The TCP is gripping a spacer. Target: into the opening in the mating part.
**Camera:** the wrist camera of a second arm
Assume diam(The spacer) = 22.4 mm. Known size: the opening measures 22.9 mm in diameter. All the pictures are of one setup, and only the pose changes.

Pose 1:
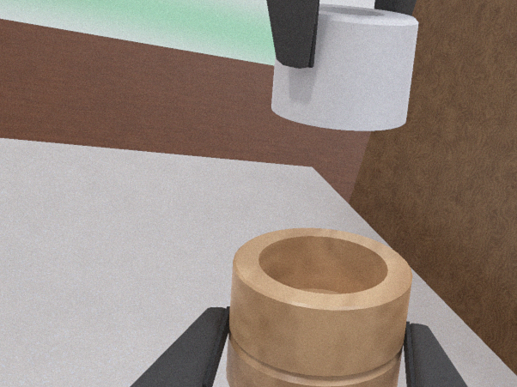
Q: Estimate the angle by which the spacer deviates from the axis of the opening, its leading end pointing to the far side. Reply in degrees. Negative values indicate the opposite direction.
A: 0

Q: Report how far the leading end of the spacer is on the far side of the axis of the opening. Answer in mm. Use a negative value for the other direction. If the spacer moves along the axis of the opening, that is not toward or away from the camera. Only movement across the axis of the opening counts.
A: 0.0
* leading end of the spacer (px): (338, 112)
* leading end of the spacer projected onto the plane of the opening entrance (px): (323, 262)
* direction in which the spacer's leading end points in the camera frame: [-0.10, 0.96, 0.26]

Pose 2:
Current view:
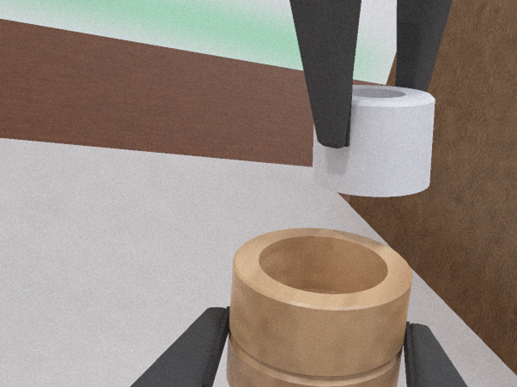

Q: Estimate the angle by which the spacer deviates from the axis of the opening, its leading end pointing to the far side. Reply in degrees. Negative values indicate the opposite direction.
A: -3

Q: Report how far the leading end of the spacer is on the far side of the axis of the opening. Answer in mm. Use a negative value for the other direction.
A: 14.1
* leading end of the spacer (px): (370, 179)
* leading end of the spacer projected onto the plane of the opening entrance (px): (364, 235)
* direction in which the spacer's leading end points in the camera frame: [-0.03, 0.98, 0.21]

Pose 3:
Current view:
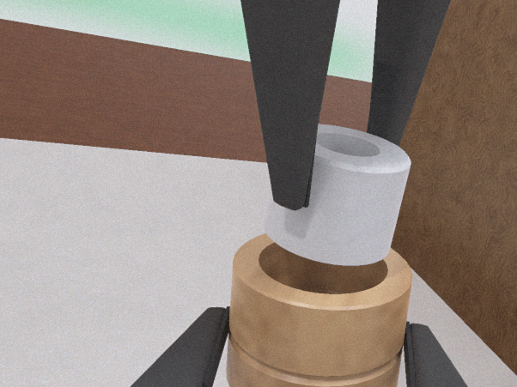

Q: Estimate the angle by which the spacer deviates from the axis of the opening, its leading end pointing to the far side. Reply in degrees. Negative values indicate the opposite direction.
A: 1

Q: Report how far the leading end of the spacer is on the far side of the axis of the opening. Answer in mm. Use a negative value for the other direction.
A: 0.1
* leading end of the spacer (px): (327, 234)
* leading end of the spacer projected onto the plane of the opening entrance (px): (324, 262)
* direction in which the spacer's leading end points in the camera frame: [-0.20, 0.94, 0.28]

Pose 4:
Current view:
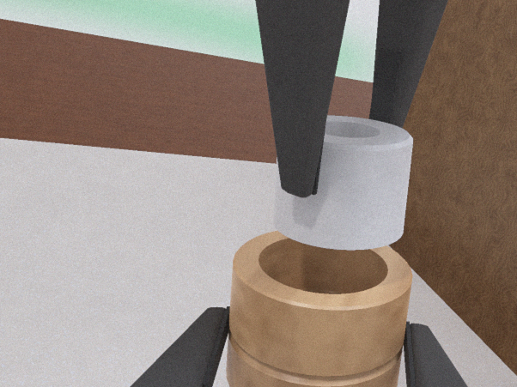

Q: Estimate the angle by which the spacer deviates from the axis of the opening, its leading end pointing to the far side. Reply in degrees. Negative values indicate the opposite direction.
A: -2

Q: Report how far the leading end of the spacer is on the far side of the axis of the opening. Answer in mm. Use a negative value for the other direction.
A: -1.4
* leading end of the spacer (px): (338, 224)
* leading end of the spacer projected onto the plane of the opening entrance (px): (333, 267)
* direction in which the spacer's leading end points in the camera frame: [-0.08, 0.97, 0.24]

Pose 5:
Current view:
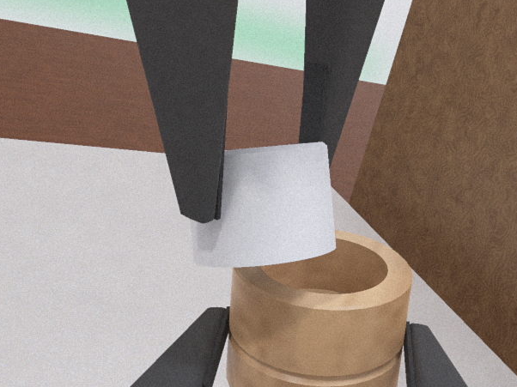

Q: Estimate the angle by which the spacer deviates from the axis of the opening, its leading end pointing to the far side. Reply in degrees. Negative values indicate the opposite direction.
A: -16

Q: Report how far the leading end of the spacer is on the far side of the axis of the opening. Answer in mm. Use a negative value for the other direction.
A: -11.2
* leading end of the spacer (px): (265, 253)
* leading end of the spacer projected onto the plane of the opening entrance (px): (262, 288)
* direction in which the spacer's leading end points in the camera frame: [0.09, 1.00, 0.00]

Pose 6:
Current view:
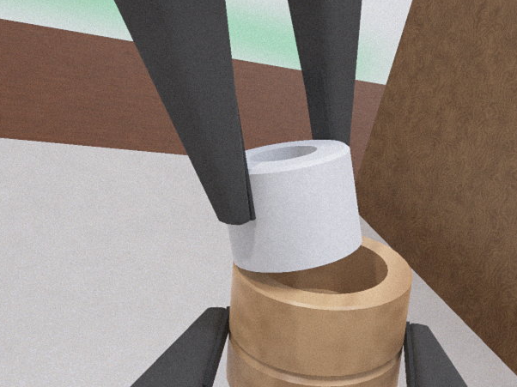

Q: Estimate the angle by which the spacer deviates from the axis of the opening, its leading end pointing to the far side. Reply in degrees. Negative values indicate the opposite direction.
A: -5

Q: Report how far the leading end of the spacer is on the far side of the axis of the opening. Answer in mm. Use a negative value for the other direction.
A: -1.9
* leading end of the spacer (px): (297, 247)
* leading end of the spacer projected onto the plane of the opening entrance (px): (296, 264)
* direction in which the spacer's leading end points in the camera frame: [0.13, 0.98, 0.17]

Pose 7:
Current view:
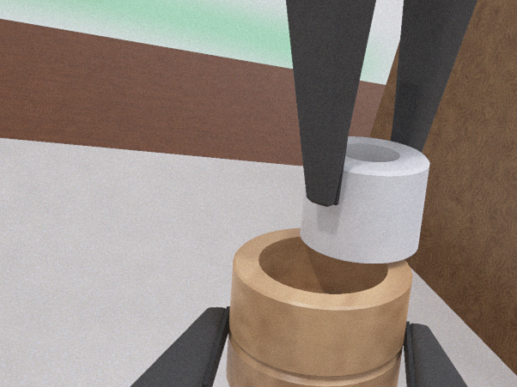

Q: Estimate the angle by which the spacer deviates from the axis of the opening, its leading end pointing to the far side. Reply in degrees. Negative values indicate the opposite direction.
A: 0

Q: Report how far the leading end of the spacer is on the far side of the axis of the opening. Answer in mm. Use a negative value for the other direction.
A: 9.3
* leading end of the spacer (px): (359, 237)
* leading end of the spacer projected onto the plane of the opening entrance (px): (358, 244)
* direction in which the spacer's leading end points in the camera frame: [-0.10, 0.96, 0.26]
